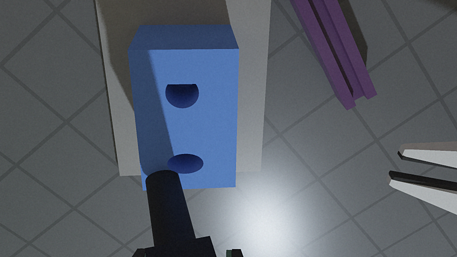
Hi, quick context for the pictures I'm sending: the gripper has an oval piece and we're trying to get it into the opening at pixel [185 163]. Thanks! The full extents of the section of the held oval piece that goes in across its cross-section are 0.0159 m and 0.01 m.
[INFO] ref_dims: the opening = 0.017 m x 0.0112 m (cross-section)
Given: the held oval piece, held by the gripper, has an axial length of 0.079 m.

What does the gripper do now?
Tilt the oval piece's tail end 10 degrees left, pivoting on its tip. Shift the oval piece 0.010 m right and 0.008 m toward the camera. Then guide it straight in.
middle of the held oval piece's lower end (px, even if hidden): [162, 178]
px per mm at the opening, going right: 2.1
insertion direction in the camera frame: [-0.08, -0.47, 0.88]
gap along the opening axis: 0.001 m
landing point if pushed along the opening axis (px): [162, 176]
